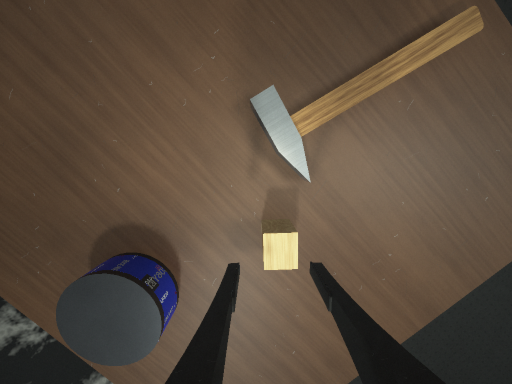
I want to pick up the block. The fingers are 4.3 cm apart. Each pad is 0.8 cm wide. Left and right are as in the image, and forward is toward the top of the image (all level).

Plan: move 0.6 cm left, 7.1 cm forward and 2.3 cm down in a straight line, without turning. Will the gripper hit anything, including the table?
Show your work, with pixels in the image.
Path of the gripper's tip: [274, 267] to [263, 152]
Height above the table: 6.2 cm to 4.0 cm
Nothing is in the way.
Answer: No
